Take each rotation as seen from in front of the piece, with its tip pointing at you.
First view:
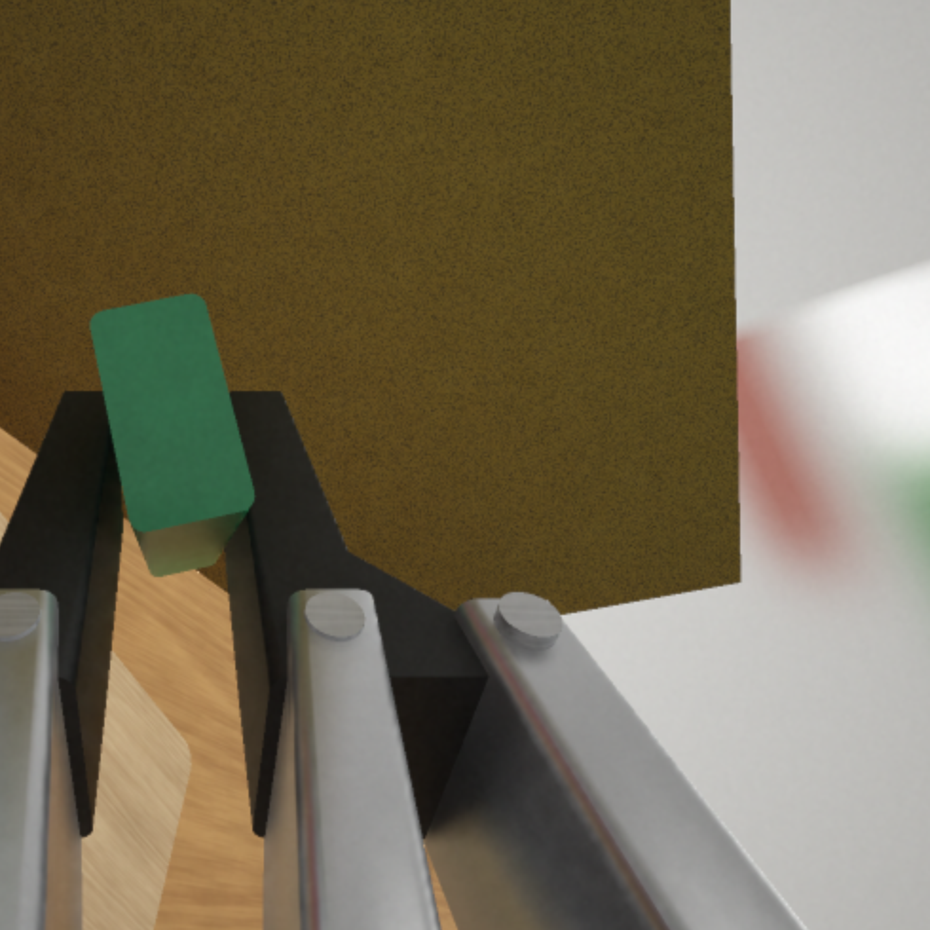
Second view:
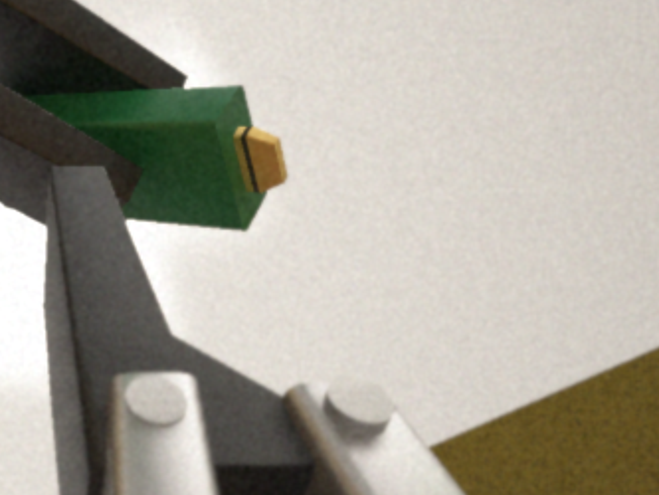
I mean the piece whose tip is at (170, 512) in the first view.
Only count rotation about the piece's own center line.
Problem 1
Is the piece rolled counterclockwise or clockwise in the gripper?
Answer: clockwise
